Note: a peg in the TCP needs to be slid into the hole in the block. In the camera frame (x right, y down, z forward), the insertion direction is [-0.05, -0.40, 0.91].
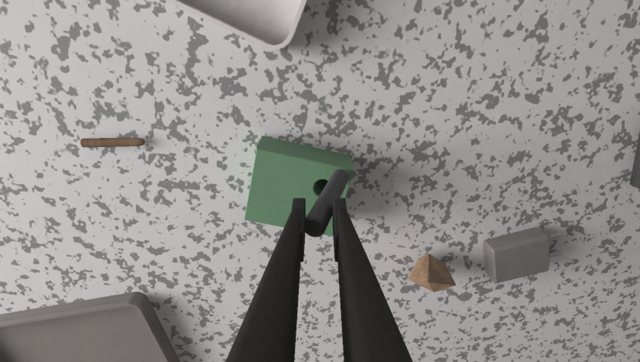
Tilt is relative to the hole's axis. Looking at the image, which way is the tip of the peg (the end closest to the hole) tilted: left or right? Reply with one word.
right
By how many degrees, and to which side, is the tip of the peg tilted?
17° to the right
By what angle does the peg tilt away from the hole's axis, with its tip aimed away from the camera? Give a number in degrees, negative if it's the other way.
4
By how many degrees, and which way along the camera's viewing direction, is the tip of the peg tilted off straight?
4° away from the camera
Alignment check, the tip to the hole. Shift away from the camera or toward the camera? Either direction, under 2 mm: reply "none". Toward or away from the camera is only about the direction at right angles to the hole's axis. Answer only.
Away
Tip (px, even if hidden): (340, 176)
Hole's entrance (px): (323, 188)
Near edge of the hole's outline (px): (321, 180)
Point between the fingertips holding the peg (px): (319, 210)
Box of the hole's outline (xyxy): [314, 179, 332, 196]
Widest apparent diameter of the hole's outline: 18 px
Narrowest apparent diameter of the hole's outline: 16 px
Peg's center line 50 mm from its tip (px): (322, 210)
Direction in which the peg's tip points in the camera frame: [0.25, -0.39, 0.89]
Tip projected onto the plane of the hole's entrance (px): (340, 175)
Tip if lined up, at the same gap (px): (323, 189)
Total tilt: 17°
